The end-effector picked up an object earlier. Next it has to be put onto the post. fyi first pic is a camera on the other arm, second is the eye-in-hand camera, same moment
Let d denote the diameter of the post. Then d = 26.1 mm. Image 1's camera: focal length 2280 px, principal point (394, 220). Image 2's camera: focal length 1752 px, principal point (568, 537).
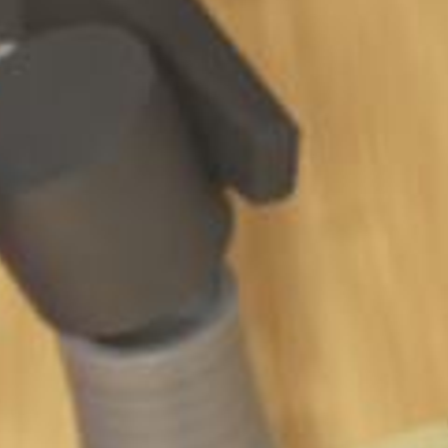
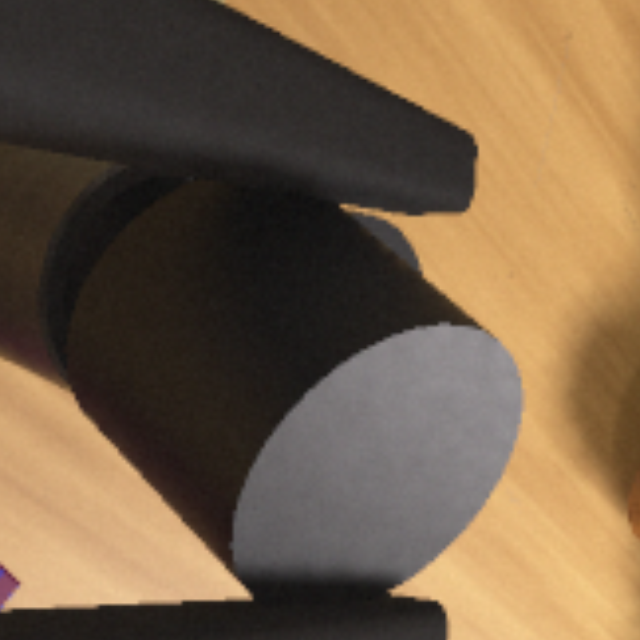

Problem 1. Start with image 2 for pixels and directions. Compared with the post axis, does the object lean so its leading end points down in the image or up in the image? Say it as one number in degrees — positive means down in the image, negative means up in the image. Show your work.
Leading end at (213, 311)
20 mm back along its center line: (336, 430)
If it were straight, that would be at (358, 374)
The difference has a component of 60.3 px down in the image
At about 11.42 px/mm, that's 60.3 / 11.42 = 5.3 mm
Its back end leans asin(5.3 / 20) = 15° that way, so its leading end points up in the image
So: -15
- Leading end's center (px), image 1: (131, 251)
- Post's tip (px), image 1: (143, 298)
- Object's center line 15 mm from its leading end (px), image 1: (83, 174)
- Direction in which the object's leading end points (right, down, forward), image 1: [0.34, 0.67, 0.66]
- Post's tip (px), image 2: (159, 286)
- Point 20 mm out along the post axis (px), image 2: (296, 344)
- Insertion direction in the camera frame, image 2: [-0.75, -0.35, 0.57]
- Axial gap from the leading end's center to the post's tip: 8.2 mm
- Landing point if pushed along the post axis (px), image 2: (159, 288)
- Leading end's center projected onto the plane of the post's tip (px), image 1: (142, 299)
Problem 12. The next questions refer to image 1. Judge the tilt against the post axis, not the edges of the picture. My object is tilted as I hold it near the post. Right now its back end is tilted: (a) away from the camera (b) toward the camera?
b
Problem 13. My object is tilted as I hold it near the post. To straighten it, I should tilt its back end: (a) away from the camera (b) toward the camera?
a
